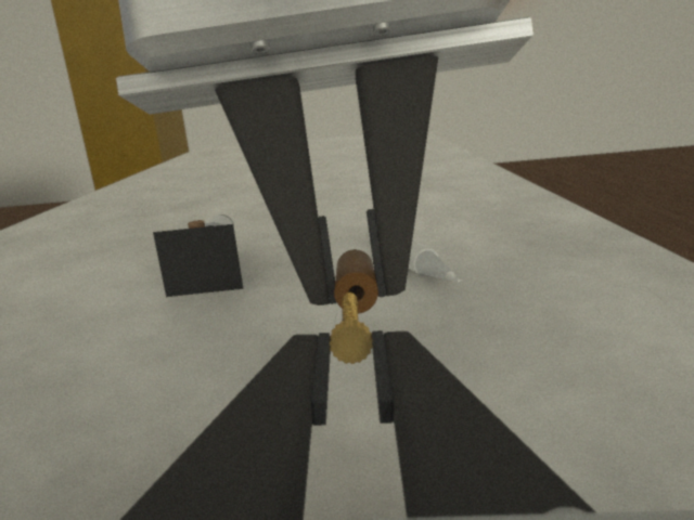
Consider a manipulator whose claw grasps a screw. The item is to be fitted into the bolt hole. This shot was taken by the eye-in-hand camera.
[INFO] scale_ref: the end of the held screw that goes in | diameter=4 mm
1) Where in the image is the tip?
(349, 299)
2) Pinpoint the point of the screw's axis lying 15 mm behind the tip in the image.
(350, 325)
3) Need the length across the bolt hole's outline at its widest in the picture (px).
16
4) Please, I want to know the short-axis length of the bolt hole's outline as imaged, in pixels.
15
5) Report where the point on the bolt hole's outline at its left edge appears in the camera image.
(348, 293)
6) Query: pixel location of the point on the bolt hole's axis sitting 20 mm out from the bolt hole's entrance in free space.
(357, 315)
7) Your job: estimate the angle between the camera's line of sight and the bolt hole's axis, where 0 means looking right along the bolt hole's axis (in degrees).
17.0
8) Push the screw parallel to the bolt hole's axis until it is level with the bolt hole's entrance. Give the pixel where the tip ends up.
(349, 281)
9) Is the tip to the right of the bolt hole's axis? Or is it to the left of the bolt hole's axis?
Left
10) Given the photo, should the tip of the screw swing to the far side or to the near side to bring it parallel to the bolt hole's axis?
Far side
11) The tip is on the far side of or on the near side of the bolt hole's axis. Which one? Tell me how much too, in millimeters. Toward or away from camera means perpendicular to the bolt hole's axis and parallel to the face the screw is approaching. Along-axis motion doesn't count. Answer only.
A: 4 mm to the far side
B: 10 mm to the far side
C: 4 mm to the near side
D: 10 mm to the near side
C
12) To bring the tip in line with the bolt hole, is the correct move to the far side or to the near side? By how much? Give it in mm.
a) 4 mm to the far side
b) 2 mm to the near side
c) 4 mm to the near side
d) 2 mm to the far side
a
